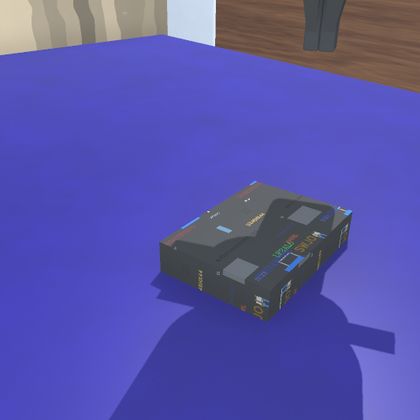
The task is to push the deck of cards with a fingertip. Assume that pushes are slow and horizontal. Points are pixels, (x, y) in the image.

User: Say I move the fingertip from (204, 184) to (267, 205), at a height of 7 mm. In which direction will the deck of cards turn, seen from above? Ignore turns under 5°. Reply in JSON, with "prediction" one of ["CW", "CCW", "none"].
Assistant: {"prediction": "CW"}
